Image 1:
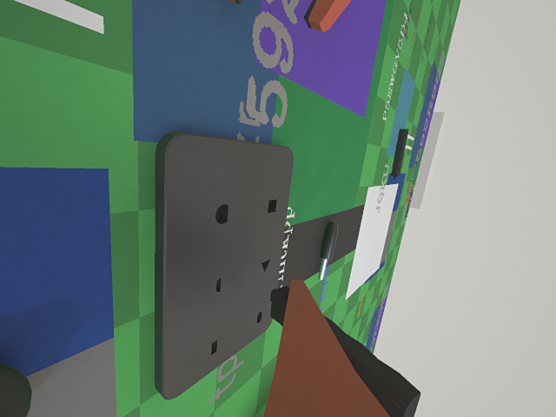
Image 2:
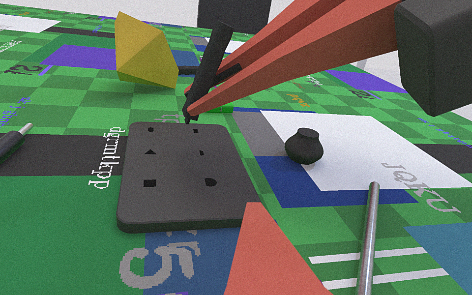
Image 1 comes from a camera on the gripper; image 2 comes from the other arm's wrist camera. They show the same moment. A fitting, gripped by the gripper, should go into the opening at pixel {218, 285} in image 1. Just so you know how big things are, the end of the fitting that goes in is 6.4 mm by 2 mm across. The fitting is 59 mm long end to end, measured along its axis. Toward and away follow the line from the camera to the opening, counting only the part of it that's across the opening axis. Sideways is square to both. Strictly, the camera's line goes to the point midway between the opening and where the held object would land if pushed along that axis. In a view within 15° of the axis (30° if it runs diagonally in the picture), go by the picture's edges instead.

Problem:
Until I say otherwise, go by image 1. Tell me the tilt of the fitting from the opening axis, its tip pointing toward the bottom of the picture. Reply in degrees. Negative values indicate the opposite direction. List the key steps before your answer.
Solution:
Tip at [272, 295]
50 mm back along its center line: [377, 388]
If it were straight, that would be at [397, 361]
The difference has a component of 33.0 px toward the bottom of the picture
At about 3.69 px/mm, that's 33.0 / 3.69 = 8.9 mm
Its back end leans asin(8.9 / 50) = 10° that way, so its tip points toward the top of the picture
Answer: -10

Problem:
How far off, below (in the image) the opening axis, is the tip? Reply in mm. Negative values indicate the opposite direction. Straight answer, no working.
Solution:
-7.1

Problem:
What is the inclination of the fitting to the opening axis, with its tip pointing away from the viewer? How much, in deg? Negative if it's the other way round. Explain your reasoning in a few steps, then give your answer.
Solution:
If it were straight, the fitting would be seen about 61° from end-on
It's seen about 49° from end-on
Its back end leans 61 - 49 = 12° toward the viewer, so its tip points away from the viewer
Answer: 12

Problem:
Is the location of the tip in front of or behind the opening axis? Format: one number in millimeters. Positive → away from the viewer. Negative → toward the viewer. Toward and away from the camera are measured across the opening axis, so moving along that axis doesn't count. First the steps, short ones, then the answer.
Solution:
Image 1: tip at [272, 295], opening at [218, 285]
Image 2: tip at [186, 122], opening at [201, 152]
Let g be the gap along the axis, d the offset away from image 1's camera, and s the offset downward in image 1
s ≈ -7.1 mm
In image 1 it looks 21.2 mm out along the axis: 0.77 g + 0.64 d + 0.02 s = 21.2
In image 2 it looks -10.7 mm across the axis (right is positive): -0.88 d + 0.47 s = -10.7
Solving: g = 20.8 mm, d = 8.4 mm
Answer: 8.4
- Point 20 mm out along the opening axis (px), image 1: [252, 305]
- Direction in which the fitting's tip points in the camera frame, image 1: [-0.60, -0.27, 0.75]
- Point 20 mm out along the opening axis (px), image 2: [204, 124]
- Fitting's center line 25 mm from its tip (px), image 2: [201, 83]
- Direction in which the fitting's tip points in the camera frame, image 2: [-0.40, 0.84, 0.37]
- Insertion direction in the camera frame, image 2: [-0.14, 0.87, 0.47]
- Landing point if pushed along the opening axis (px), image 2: [184, 153]
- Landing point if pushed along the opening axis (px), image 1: [237, 276]
